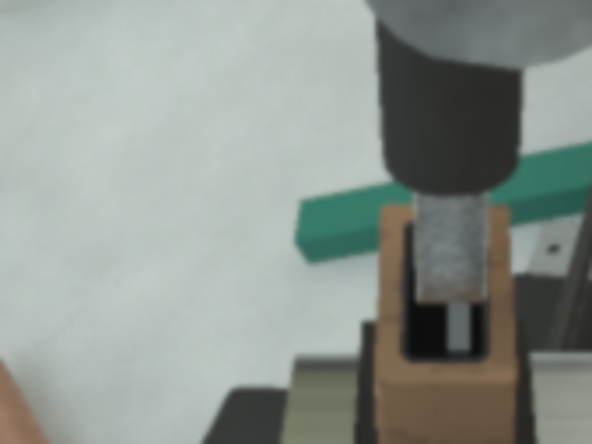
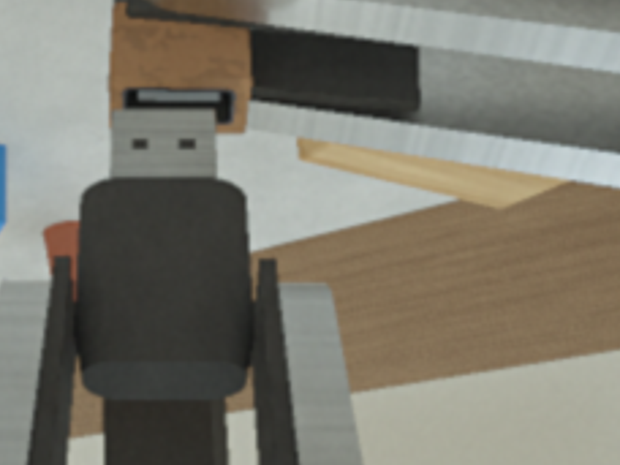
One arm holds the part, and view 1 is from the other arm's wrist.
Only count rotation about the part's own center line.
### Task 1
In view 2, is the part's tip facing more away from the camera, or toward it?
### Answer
away
